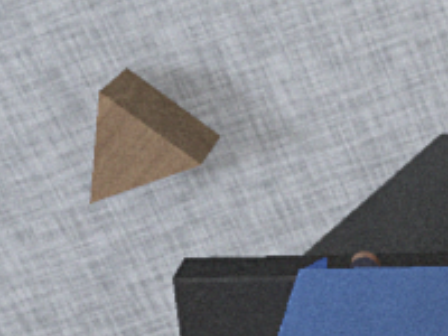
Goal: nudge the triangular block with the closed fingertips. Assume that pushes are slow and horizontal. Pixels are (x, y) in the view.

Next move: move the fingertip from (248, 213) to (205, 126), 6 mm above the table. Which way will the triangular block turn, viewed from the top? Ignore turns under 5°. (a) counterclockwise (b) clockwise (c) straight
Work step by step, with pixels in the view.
In the view, it goes mostly up.
The center of mass is at (143, 139). Projected to the push's height, it's at (147, 134).
The push's line passes right of the center of mass.
Pushing up, right of the center of mass, turns it counterclockwise.
Answer: a
